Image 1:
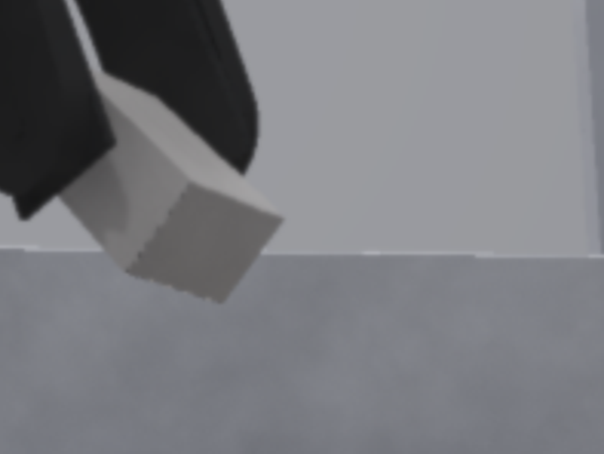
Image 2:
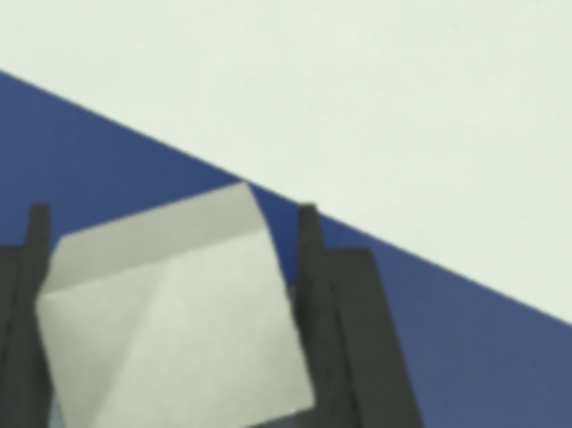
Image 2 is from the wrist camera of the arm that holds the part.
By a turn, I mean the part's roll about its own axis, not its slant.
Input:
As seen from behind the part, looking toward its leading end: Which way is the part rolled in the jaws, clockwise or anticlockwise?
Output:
anticlockwise

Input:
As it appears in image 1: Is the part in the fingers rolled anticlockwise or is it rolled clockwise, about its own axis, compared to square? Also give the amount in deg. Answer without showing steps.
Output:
16 degrees clockwise
